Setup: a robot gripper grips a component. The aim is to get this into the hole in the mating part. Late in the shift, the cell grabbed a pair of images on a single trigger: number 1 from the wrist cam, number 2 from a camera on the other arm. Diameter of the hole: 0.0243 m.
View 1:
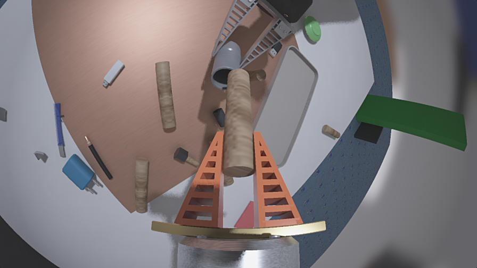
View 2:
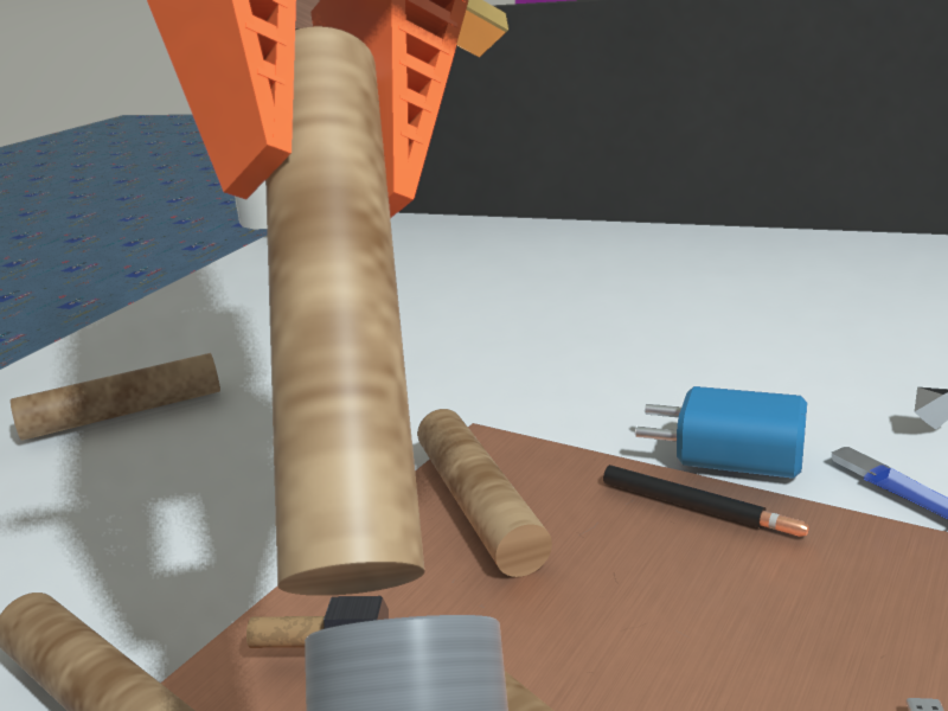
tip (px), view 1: [238, 77]
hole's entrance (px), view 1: [225, 79]
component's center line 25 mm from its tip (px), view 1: [238, 96]
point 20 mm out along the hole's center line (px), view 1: [224, 92]
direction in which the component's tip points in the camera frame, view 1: [0.00, -0.83, 0.55]
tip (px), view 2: [352, 579]
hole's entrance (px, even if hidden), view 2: [403, 629]
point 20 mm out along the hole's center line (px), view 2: [395, 493]
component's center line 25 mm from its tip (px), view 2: [341, 406]
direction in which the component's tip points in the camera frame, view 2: [0.12, 0.90, -0.42]
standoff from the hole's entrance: 5.6 mm
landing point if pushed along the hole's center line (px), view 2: [353, 622]
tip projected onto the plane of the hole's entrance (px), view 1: [238, 73]
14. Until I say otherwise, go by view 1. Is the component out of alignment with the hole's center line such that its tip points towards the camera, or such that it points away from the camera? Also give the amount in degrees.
3 degrees towards
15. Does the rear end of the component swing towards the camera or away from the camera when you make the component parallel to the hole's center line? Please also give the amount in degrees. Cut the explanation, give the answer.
3 degrees towards
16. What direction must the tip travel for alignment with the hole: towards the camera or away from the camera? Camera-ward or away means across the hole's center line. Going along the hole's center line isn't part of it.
away
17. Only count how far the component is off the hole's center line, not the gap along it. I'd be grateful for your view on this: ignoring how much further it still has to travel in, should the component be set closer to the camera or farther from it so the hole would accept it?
farther
